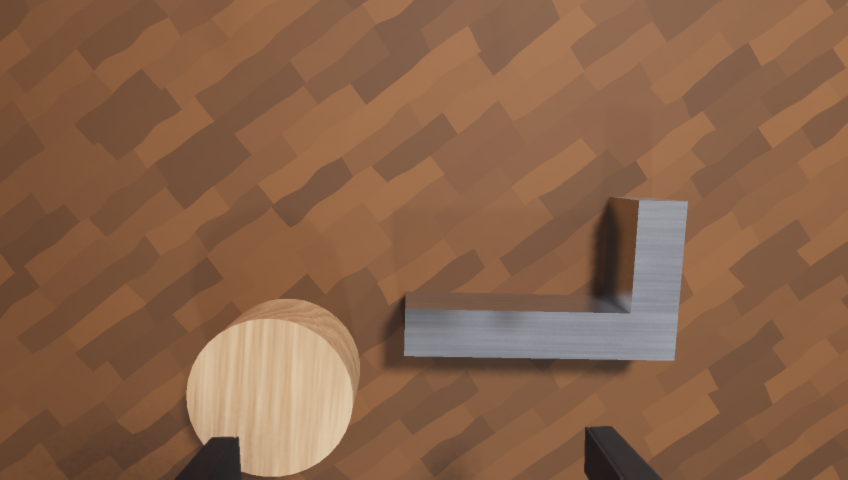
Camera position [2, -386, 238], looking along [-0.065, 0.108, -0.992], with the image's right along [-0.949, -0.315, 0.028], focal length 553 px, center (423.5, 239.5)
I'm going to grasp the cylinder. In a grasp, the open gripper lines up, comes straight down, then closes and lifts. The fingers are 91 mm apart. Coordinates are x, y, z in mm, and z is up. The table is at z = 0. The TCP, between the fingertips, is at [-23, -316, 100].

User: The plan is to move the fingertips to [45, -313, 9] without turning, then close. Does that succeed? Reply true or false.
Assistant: false
